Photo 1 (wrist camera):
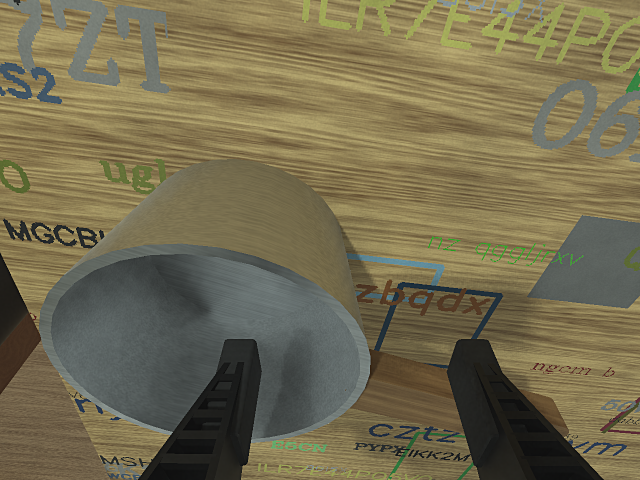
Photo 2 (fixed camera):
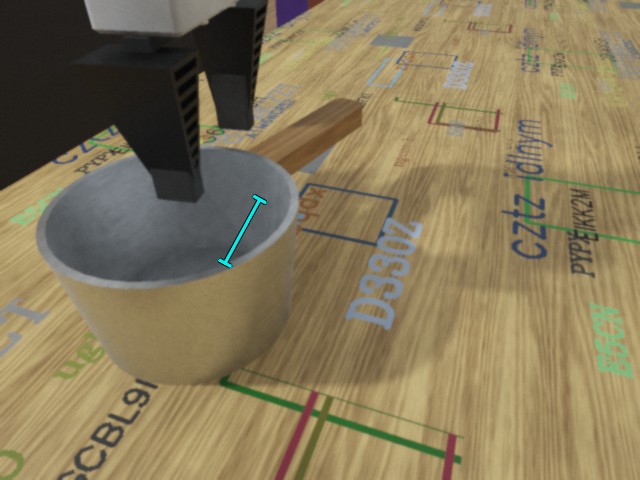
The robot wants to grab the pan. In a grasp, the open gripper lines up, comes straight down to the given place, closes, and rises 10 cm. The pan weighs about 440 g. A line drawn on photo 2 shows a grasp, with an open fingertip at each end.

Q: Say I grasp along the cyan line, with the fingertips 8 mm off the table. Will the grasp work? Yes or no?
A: Yes
